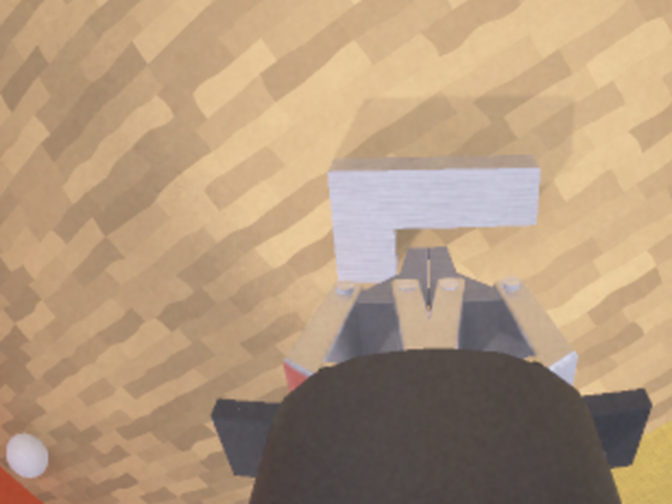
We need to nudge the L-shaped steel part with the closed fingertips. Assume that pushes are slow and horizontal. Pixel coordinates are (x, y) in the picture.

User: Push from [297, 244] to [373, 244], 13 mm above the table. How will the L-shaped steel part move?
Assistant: It slides, and turns counterclockwise by about 5° (seen from above).
